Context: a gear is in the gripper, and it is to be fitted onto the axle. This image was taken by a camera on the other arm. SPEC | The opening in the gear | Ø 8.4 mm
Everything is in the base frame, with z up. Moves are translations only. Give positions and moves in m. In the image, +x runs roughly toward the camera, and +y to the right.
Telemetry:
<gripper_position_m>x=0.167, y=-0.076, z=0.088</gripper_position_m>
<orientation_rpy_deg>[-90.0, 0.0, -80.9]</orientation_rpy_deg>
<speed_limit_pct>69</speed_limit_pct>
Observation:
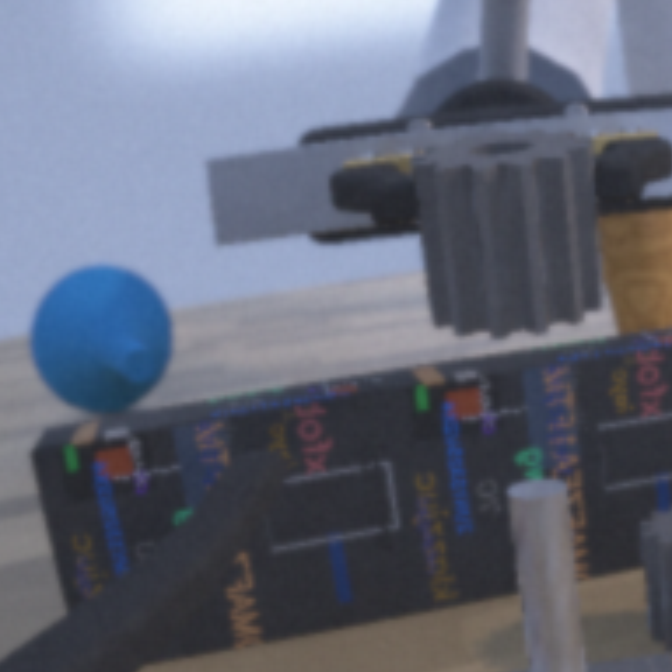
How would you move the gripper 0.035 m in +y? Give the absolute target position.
x=0.167, y=-0.041, z=0.088
